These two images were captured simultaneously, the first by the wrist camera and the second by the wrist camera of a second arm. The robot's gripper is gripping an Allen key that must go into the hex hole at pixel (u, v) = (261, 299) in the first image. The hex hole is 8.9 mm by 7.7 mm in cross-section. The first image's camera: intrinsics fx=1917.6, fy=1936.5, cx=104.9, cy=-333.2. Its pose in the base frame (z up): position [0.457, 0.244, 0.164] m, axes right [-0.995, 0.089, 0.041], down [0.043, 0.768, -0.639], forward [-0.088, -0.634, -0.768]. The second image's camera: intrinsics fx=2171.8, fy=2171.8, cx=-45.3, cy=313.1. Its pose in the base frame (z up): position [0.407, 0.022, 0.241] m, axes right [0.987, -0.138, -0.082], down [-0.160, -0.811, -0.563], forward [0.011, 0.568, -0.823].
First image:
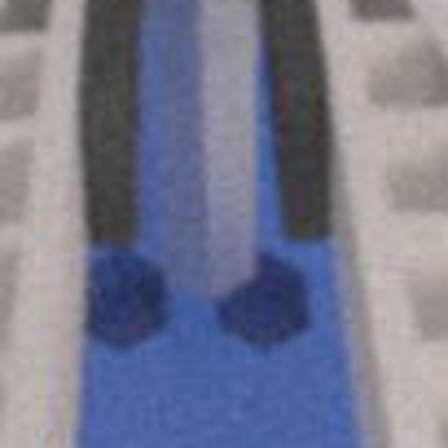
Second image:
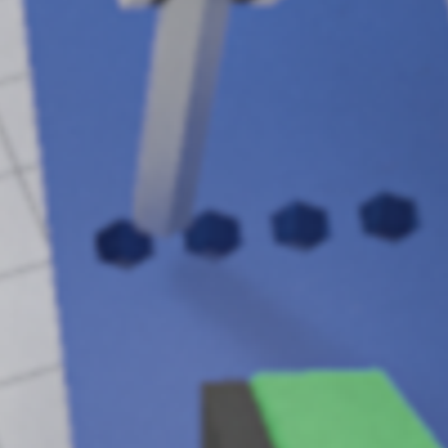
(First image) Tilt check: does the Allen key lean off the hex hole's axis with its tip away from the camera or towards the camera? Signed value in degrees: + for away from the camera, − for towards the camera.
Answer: +2

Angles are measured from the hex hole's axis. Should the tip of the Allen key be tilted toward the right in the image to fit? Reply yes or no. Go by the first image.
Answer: no
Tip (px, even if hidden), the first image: (209, 254)
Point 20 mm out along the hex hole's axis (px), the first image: (290, 191)
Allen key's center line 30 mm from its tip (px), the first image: (202, 70)
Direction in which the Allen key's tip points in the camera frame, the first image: [0.06, 0.64, 0.77]
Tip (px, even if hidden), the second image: (161, 216)
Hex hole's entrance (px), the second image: (124, 244)
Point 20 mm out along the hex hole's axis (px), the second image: (121, 147)
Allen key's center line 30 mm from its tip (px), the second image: (186, 58)
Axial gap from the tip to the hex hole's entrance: 6 mm
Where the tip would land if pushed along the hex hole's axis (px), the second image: (161, 246)
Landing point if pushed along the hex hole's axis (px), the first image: (202, 287)

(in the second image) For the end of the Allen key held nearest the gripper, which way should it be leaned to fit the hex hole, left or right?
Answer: left
